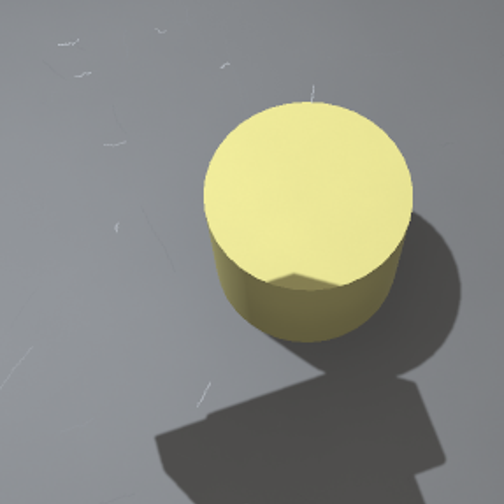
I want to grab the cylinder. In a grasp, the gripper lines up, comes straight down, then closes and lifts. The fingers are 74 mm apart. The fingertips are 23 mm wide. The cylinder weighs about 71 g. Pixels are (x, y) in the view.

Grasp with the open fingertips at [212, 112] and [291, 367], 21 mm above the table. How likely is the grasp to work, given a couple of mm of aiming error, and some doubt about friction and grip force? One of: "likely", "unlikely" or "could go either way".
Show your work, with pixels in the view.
Way in: clear.
The fingers overlap it by 19 mm from their tips.
Width at the pads: 48 mm
Once gripped, the pads press on it about 10° from head-on.
Weight: about 71 g
Center of mass: [307, 225], 15 mm horizontally from the middle of where it's gripped
The pads can hold that.
Answer: likely
